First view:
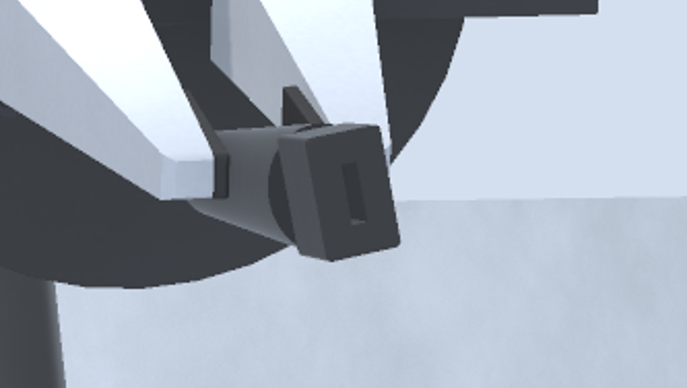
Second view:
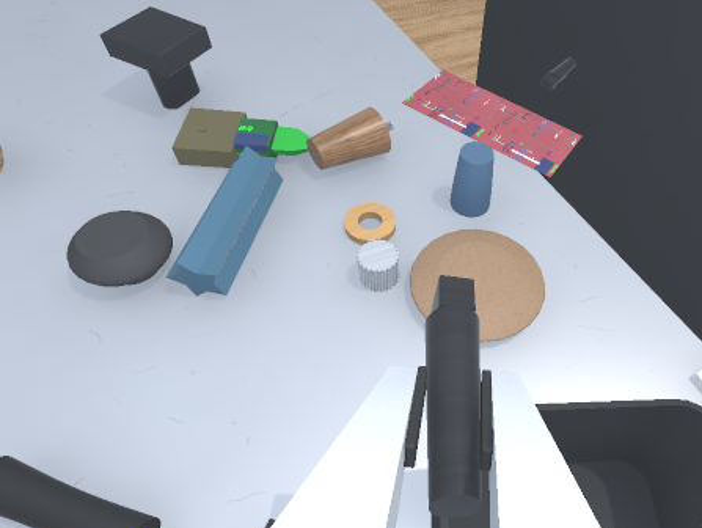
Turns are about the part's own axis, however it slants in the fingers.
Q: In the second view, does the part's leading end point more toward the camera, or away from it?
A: Away

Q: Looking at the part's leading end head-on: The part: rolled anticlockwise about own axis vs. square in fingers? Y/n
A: Yes
